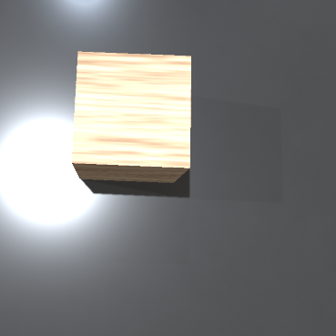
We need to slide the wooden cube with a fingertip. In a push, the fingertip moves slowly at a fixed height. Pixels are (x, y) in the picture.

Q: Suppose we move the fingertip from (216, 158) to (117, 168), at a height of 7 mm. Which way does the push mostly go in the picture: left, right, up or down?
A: left

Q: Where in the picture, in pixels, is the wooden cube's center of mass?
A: (130, 123)

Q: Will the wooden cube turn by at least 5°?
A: Yes
